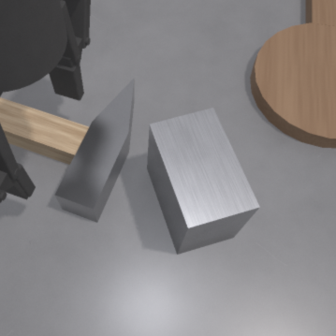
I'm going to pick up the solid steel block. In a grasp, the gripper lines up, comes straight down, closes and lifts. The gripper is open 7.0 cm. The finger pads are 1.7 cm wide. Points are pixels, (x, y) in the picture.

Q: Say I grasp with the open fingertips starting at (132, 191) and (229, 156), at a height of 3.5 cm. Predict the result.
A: It's held firmly, and lifts cleanly.
